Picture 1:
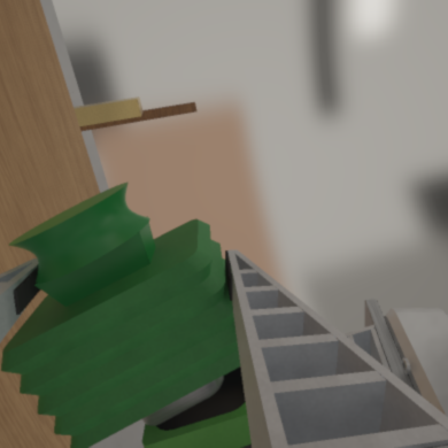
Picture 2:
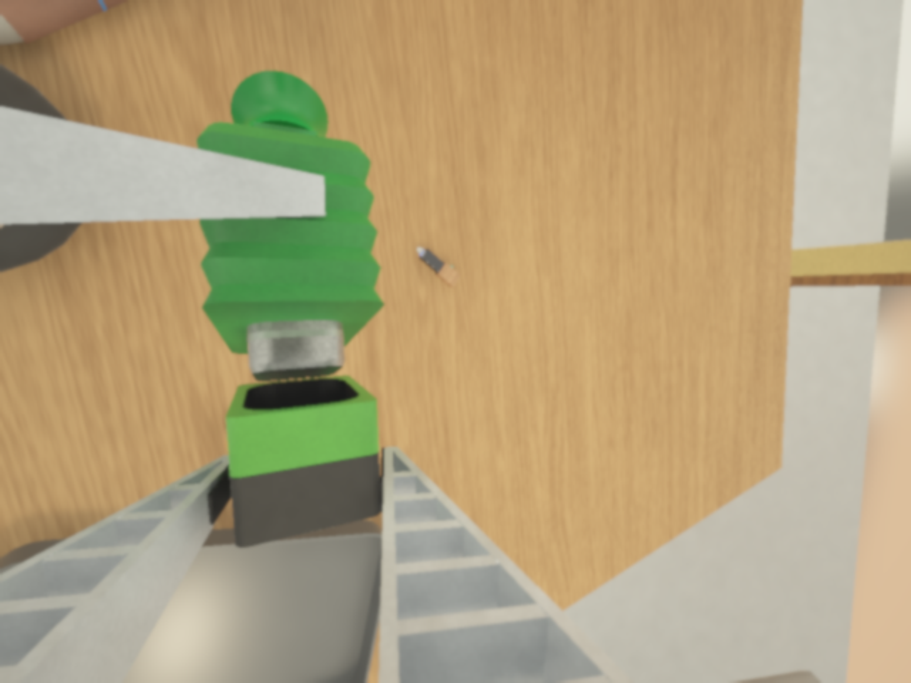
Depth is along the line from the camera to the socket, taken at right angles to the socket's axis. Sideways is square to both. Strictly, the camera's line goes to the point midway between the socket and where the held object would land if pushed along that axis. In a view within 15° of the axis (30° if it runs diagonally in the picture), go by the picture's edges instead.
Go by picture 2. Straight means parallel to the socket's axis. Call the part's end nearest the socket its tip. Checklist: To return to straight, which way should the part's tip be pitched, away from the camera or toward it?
The tip should be pitched 14° away from the camera.
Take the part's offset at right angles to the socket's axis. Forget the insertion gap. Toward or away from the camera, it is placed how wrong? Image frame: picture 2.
Too far away from the camera
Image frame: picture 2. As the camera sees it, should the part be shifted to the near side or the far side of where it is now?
the near side
